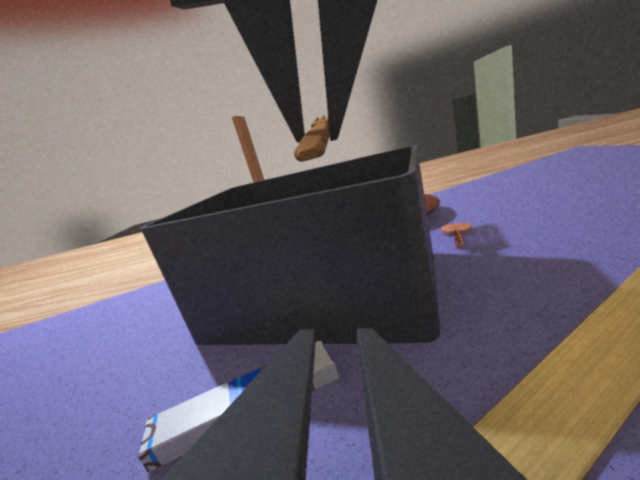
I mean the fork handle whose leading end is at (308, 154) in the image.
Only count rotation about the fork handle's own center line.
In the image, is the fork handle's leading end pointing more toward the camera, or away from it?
toward

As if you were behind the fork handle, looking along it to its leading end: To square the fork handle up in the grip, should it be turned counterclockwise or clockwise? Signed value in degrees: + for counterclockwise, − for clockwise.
11

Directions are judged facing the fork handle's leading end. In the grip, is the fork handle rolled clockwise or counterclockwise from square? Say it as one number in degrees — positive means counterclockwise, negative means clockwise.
11
